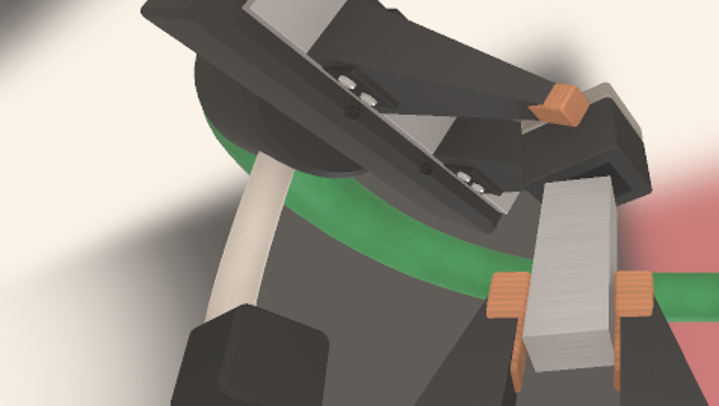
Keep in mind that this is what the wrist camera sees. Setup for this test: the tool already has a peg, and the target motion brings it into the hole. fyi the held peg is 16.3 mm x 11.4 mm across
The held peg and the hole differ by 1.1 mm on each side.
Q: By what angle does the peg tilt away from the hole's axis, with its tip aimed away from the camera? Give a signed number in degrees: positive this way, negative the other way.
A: 14.4
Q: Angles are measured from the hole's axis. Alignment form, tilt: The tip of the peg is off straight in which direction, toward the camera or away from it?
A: The tip is off straight by 14.4° away from the camera.
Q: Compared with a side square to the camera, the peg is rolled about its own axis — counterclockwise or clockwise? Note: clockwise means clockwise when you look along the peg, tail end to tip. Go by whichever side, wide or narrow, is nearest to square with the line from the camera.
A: Counterclockwise
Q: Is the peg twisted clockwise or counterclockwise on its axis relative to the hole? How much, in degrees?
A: 19.4° clockwise
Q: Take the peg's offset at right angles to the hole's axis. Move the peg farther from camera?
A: Yes
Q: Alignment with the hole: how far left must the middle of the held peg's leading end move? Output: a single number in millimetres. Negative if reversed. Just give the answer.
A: -2
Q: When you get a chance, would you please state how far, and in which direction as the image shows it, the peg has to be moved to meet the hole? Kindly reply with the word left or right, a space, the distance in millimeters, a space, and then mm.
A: right 2 mm
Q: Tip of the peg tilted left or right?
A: Right
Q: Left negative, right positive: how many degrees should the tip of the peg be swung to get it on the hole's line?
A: -5.8°
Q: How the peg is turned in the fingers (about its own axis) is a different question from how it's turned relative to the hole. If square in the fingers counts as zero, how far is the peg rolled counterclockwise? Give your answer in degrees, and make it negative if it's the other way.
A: 7.4
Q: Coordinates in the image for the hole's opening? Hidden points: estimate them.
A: [589, 189]
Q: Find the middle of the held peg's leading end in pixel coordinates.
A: [581, 197]
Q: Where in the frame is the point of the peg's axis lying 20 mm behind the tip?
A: [577, 253]
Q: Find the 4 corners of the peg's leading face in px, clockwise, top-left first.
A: [545, 183], [610, 175], [616, 210], [554, 217]
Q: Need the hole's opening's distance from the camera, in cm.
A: 15.0 cm
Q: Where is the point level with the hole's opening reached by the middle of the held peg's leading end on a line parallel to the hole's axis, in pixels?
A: [580, 187]
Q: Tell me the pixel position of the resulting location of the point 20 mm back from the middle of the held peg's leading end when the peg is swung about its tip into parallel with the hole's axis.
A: [588, 265]
